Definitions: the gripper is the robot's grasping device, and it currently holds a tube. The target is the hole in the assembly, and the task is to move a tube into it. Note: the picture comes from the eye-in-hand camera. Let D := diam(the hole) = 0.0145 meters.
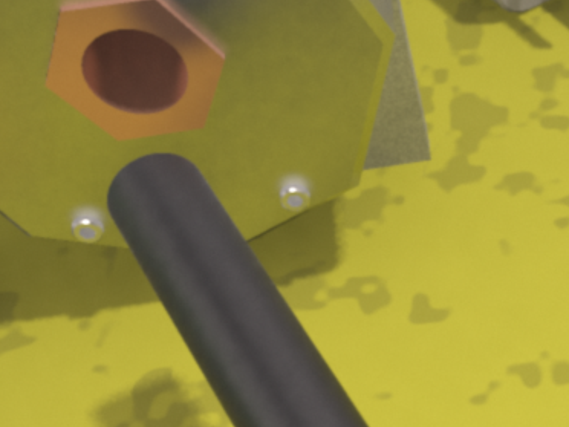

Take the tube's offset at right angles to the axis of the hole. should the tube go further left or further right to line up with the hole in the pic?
further left

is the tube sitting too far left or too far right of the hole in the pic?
too far right

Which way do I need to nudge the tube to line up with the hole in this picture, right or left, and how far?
Left, 3.7 mm

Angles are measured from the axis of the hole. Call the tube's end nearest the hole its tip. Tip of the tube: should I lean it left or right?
Right.

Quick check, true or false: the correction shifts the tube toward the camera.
True

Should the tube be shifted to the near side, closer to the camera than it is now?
Yes

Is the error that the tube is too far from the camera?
Yes

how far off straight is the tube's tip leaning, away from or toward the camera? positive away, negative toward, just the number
+8°

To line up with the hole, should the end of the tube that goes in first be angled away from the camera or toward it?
toward

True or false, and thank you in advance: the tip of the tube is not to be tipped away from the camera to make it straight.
True
